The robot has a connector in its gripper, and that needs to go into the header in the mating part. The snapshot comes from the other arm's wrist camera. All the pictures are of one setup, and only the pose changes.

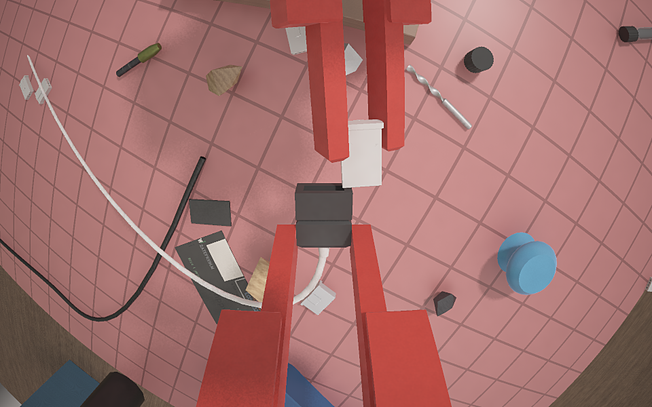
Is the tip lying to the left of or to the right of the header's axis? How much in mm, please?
Right, 14.6 mm
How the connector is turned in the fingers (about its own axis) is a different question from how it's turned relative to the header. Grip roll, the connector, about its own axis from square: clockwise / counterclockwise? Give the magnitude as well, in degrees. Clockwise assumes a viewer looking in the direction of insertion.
Clockwise, 20.6 degrees
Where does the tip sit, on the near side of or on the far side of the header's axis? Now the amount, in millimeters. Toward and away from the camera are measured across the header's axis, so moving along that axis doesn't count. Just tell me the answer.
Far side, 1.4 mm
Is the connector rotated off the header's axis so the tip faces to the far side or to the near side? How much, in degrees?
Far side, 6.7 degrees
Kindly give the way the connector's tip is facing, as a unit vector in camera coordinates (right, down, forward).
[0.07, 0.90, 0.44]
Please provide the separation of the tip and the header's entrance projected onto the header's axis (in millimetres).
1.3 mm

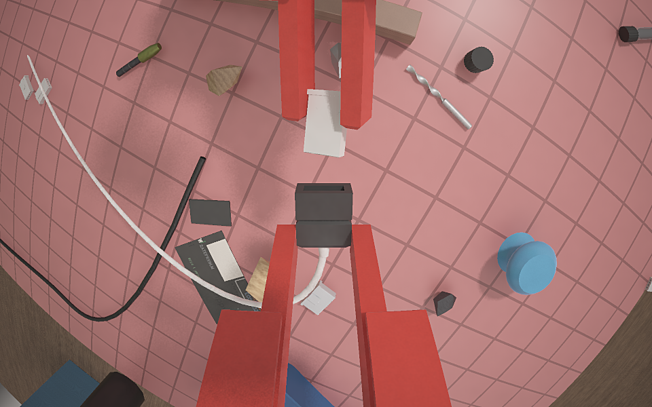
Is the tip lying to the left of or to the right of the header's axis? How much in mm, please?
Left, 0.1 mm
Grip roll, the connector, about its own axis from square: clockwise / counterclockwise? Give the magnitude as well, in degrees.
Clockwise, 0.8 degrees
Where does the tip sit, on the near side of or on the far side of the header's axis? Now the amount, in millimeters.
Far side, 4.5 mm
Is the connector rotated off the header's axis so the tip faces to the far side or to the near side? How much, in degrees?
Near side, 5.2 degrees
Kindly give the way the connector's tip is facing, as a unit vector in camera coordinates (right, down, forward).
[-0.10, 0.96, 0.25]
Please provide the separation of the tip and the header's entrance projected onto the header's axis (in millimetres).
12.3 mm

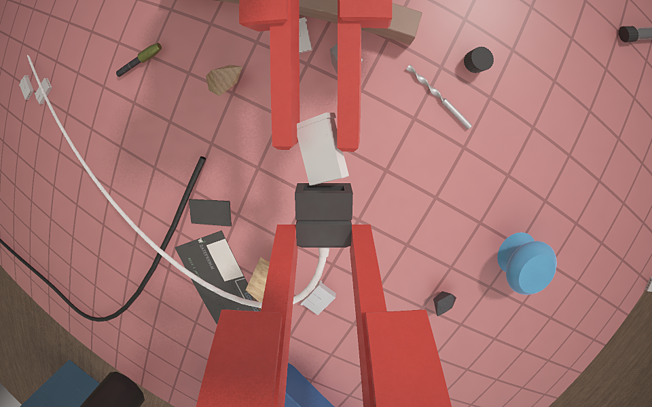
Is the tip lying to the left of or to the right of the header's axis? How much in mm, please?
Right, 2.0 mm
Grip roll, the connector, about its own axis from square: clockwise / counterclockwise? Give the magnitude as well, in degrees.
Clockwise, 24.6 degrees
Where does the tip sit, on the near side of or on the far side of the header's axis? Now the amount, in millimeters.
Near side, 0.4 mm
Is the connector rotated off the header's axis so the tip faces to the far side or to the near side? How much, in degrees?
Near side, 16.0 degrees
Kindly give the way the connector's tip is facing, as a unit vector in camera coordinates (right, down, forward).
[0.25, 0.97, 0.06]
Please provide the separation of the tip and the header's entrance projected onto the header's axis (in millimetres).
2.9 mm

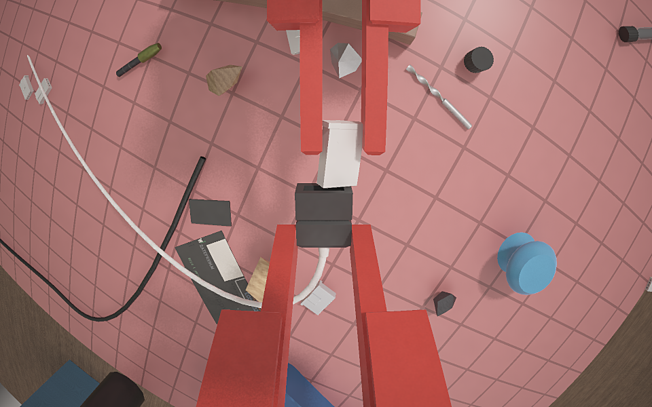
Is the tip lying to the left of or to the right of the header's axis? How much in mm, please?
Right, 5.1 mm
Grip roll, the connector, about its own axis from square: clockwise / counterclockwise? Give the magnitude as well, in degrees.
Counterclockwise, 27.3 degrees
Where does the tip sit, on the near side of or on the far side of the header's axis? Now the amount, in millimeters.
Far side, 1.1 mm
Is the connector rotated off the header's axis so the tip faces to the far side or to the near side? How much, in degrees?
Far side, 1.4 degrees
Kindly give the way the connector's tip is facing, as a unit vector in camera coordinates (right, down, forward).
[-0.11, 0.93, 0.36]
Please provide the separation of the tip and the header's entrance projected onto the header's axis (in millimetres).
0.9 mm

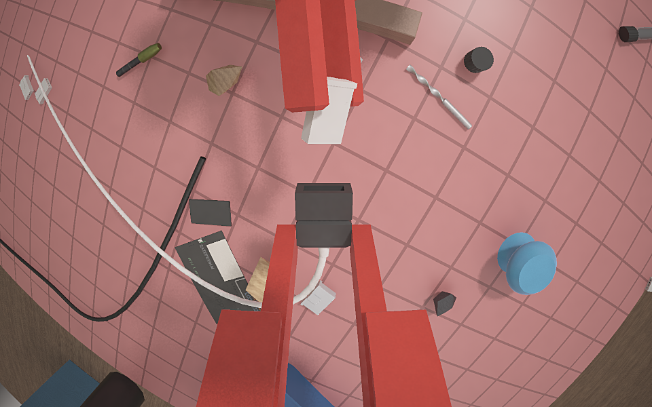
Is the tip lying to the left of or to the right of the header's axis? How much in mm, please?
Left, 1.0 mm
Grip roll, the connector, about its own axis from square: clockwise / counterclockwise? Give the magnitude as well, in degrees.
Clockwise, 21.3 degrees
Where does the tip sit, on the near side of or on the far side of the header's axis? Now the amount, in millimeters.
Far side, 4.3 mm
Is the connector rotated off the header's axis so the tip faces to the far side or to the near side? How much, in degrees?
Far side, 8.2 degrees
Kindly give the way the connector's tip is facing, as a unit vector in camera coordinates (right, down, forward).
[-0.20, 0.87, 0.45]
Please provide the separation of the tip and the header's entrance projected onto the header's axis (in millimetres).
17.4 mm
